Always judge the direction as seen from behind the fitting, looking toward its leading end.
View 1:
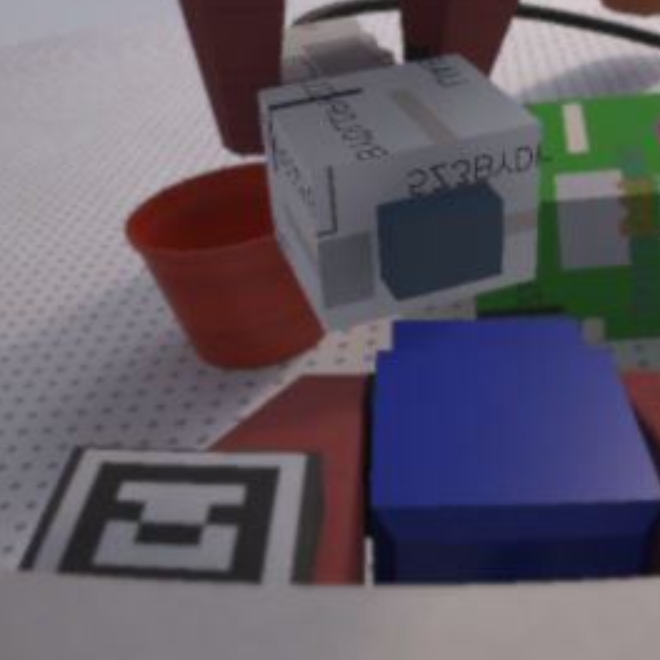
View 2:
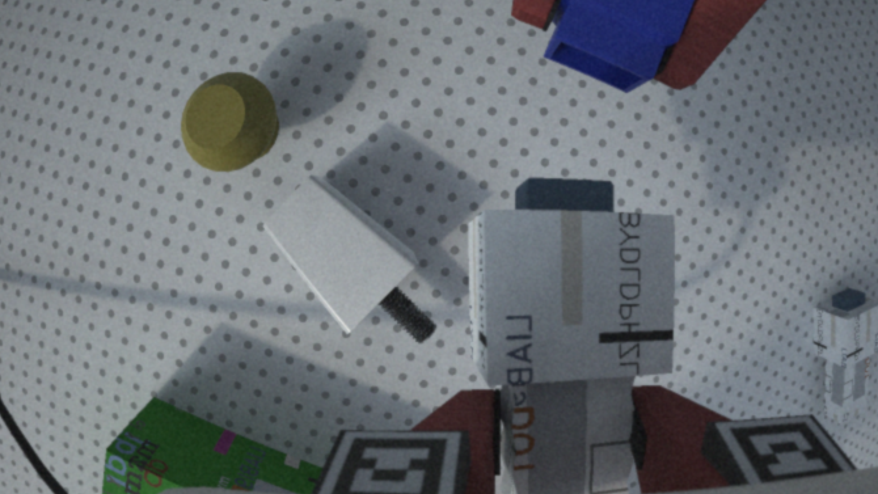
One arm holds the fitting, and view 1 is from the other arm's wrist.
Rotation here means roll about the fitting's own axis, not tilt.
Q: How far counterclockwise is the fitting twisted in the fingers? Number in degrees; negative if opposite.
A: -10

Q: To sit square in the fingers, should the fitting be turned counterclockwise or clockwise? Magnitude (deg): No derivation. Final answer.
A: counterclockwise, 10°

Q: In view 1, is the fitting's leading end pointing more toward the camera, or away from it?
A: toward
